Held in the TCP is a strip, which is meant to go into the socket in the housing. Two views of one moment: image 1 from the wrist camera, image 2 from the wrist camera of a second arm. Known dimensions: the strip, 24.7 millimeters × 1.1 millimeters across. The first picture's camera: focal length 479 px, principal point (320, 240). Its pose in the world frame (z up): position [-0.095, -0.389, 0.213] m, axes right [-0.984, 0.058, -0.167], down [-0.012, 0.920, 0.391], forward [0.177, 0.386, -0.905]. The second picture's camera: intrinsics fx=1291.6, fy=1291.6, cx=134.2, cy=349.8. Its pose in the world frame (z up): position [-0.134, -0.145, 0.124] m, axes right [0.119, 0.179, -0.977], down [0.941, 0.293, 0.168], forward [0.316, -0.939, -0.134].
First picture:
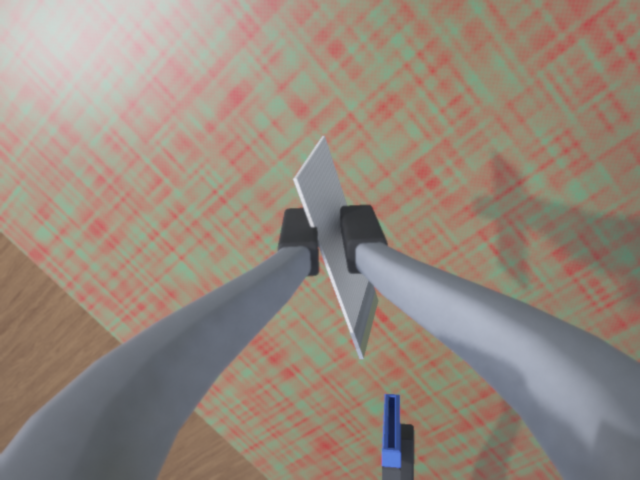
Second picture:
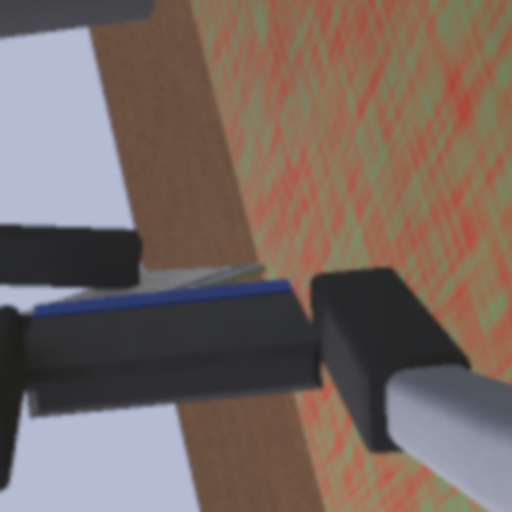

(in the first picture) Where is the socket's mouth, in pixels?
(391, 419)

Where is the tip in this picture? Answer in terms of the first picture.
(369, 327)

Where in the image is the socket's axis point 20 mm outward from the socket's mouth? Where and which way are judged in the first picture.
(392, 358)

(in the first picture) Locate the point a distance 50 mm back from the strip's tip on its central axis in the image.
(318, 178)

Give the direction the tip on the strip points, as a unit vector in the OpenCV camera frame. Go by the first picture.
[0.30, 0.82, 0.48]

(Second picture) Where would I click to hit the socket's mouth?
(163, 311)

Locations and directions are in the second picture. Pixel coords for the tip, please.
(185, 296)

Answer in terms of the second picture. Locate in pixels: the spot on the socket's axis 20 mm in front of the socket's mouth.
(155, 266)

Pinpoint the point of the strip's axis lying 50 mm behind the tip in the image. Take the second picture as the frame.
(86, 294)

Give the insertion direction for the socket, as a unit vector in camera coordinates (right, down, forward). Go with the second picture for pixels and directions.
[0.02, 0.32, -0.95]

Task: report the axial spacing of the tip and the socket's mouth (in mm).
28 mm

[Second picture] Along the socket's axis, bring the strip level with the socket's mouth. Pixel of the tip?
(200, 363)

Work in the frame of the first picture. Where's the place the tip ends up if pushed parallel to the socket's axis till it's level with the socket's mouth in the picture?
(370, 411)

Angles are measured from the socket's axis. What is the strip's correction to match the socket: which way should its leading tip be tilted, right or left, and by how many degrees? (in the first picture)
Left, 14 degrees

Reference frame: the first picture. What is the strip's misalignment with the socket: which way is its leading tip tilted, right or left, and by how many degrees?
Right, 14 degrees

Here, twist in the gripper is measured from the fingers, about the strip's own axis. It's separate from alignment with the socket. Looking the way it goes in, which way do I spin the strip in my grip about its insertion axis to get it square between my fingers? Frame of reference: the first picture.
Counterclockwise

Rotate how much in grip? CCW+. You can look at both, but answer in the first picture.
+17°

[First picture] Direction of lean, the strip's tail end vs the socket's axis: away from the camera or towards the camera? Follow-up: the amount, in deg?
Towards, 18°

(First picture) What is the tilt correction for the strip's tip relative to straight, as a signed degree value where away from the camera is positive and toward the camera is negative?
-18°

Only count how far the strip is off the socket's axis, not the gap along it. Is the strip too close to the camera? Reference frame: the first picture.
No.

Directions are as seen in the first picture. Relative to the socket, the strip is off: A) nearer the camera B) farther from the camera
B

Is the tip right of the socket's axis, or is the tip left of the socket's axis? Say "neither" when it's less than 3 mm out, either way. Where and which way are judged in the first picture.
Left

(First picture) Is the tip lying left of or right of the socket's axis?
Left

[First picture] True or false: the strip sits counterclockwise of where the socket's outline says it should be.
False.

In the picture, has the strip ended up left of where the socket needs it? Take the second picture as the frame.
No

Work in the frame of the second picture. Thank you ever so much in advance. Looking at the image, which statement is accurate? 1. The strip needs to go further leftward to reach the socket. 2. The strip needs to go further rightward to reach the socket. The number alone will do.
1
